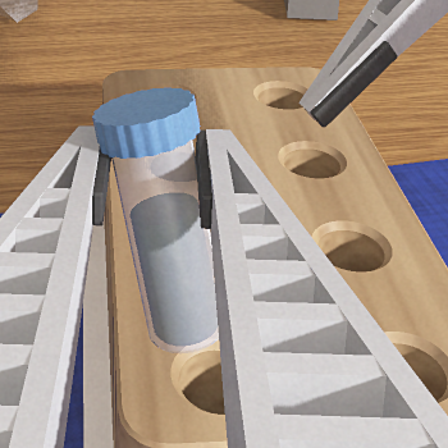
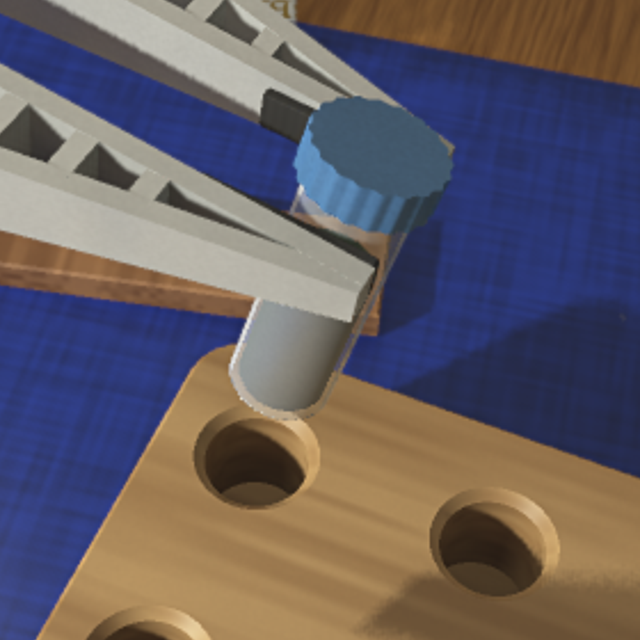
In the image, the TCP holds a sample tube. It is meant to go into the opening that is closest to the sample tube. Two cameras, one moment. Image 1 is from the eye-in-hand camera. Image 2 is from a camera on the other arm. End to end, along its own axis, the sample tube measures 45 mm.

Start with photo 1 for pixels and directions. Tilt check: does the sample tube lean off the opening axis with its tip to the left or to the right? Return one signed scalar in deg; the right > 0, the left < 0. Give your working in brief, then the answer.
Tip at [188, 331]
30 mm back along its center line: [159, 184]
If it were straight, that would be at [194, 196]
The difference has a component of 37.0 px to the left
At about 5.5 px/mm, that's 37.0 / 5.5 = 6.7 mm
Its upper end leans asin(6.7 / 30) = 13° that way, so its tip points to the right
Final answer: 13
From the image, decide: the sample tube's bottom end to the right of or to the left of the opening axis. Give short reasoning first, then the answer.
Tip at [188, 331], opening at [219, 374]
Gap along the axis ≈ 10.4 mm
Pushed straight in, it lands at [187, 374]
Its miss has a component of 32.4 px to the left
Scale that way ≈ 5.17 px/mm
Offset = 32.4 / 5.17 = 6.3 mm
Final answer: left
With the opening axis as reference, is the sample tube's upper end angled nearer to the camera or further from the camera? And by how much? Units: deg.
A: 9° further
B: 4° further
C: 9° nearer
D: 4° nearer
A
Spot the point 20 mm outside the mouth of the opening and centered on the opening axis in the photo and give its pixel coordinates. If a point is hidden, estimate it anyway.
[224, 290]
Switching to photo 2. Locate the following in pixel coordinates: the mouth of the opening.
[257, 455]
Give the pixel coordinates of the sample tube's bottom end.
[278, 384]
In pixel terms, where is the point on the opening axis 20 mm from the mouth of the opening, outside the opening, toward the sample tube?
[259, 375]
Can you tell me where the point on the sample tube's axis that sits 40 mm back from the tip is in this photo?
[367, 178]
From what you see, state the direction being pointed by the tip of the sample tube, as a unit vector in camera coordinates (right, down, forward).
[-0.30, 0.65, 0.70]
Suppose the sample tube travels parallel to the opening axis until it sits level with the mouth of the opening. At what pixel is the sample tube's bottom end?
[276, 424]
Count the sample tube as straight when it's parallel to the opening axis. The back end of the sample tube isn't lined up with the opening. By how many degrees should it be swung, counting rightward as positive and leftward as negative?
-14°
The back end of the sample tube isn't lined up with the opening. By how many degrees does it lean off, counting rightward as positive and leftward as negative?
+14°
